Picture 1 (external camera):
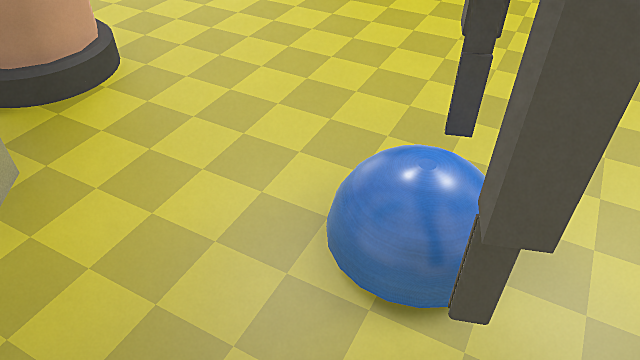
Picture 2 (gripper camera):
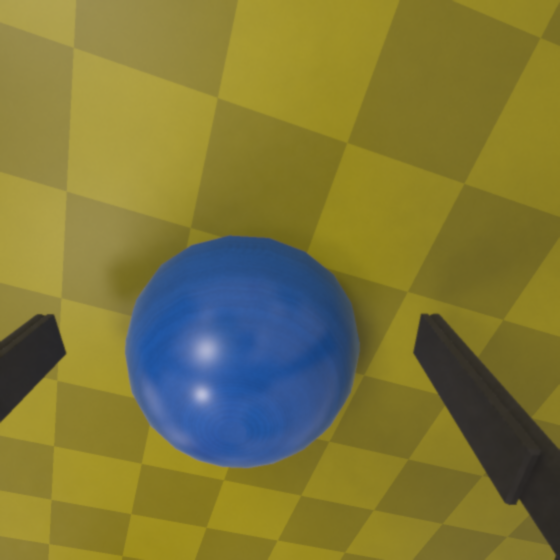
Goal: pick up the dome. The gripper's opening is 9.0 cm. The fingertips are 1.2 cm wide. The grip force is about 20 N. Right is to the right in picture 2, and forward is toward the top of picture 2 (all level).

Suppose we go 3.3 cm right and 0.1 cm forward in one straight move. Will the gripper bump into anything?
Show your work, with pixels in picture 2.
Path of the gripper's tip: [239, 333] to [370, 330]
Height above the table: 1.9 cm to 1.9 cm
After 1.7 cm, a finger hits the dome at [131, 352].
Answer: Yes.
